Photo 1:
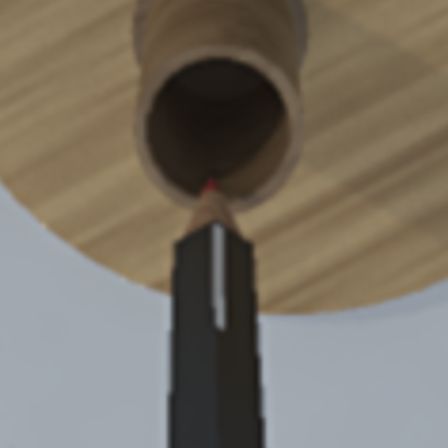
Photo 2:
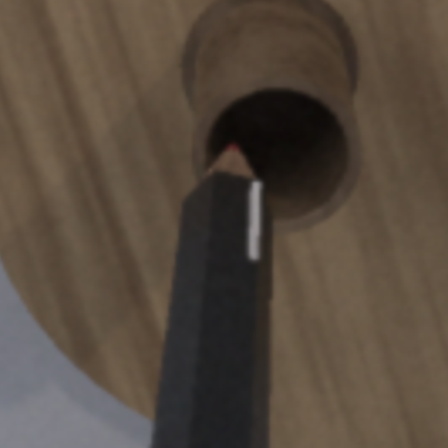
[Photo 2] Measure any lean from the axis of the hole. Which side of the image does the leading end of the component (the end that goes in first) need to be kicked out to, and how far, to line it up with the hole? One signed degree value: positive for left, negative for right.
2°
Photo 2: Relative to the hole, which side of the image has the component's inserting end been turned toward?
Right
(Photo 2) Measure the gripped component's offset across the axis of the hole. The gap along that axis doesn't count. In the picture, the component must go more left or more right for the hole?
More right
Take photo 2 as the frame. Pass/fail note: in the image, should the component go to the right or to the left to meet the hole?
To the right
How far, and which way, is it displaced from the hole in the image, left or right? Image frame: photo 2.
5.5 mm left
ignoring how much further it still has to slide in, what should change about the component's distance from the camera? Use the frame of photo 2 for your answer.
make it farther
